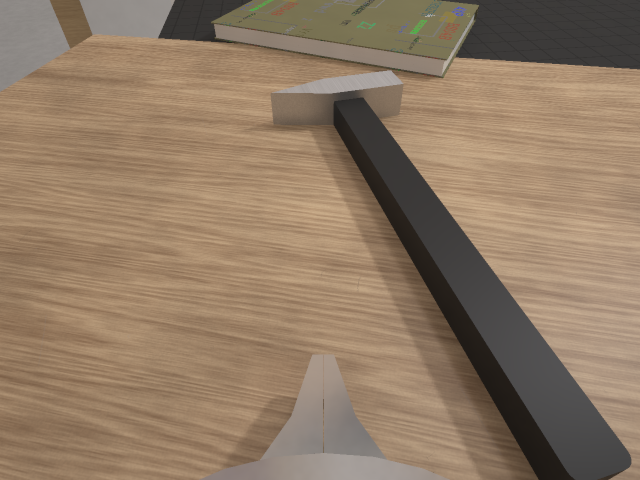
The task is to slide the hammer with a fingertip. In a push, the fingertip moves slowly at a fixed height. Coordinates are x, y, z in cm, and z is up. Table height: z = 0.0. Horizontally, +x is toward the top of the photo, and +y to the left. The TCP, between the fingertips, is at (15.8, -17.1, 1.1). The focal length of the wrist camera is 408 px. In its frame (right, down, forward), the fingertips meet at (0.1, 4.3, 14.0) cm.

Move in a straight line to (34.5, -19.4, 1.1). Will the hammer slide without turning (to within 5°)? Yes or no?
No

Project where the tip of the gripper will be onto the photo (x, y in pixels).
(357, 105)
